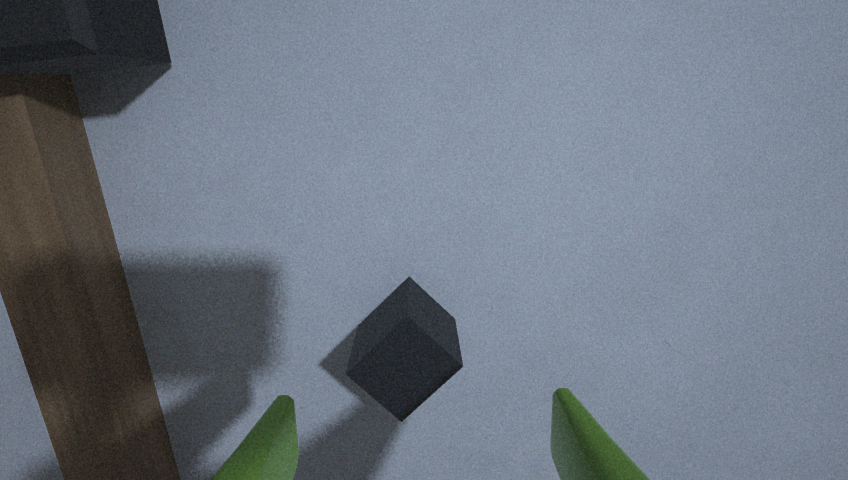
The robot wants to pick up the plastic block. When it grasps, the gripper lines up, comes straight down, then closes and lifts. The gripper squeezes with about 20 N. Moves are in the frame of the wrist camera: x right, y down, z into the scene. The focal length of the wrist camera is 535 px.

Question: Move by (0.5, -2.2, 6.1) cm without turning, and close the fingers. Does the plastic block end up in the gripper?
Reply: No.

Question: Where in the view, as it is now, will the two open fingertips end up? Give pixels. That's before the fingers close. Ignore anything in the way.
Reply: (360, 286) and (521, 282)
